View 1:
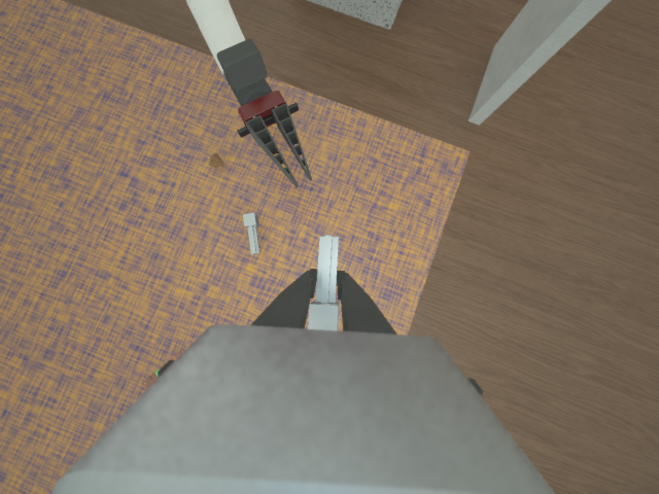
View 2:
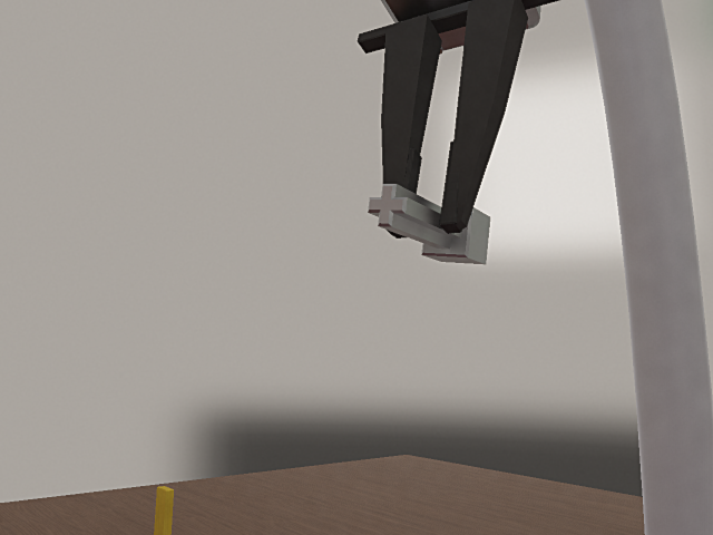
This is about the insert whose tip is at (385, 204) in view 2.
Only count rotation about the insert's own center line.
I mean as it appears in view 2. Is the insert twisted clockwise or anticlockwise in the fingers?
Clockwise
